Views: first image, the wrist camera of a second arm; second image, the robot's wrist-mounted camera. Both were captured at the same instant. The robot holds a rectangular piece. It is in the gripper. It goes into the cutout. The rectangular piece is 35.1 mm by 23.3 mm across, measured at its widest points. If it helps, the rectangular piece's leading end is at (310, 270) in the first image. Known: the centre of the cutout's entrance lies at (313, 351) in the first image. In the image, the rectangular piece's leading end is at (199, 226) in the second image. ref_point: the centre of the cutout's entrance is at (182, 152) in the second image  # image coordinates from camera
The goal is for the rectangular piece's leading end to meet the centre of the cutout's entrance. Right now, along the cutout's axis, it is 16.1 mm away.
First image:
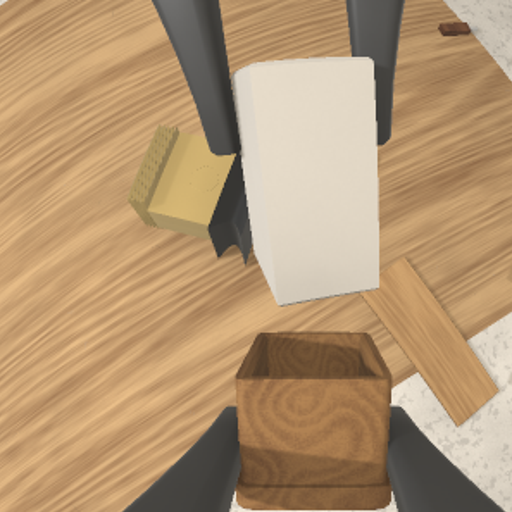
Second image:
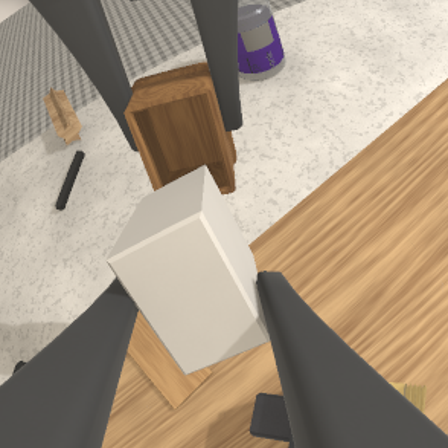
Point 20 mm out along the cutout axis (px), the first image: (313, 259)
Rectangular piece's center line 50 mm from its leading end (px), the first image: (292, 70)
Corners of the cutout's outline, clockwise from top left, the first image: (267, 334), (359, 334), (378, 375), (249, 375)
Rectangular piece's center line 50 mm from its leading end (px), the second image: (192, 300)
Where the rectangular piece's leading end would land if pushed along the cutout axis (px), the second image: (200, 198)
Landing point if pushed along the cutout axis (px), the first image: (310, 332)
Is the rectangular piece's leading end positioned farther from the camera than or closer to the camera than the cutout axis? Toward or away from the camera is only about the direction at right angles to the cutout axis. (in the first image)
Farther
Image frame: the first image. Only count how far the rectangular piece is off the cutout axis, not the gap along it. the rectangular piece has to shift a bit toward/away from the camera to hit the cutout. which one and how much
toward, 20 mm
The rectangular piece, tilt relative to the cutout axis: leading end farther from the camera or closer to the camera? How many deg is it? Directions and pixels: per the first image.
Farther, 19°
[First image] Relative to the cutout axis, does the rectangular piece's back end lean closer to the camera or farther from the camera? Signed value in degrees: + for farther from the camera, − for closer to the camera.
-19
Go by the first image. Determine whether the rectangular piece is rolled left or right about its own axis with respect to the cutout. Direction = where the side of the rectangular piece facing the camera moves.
Right
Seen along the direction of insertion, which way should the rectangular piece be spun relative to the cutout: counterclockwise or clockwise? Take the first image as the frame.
It should be spun clockwise.
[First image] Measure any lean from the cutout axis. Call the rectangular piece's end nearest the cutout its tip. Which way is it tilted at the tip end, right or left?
right
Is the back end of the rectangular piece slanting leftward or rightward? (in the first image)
It slants leftward.
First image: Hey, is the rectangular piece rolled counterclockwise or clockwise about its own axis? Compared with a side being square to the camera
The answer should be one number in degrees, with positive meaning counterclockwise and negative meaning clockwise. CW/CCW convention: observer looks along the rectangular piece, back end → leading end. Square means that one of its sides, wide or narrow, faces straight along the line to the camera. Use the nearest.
13
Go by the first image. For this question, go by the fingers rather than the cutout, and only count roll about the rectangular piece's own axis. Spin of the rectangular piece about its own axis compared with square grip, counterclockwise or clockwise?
Counterclockwise
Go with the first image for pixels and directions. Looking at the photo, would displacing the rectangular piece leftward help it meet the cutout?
No
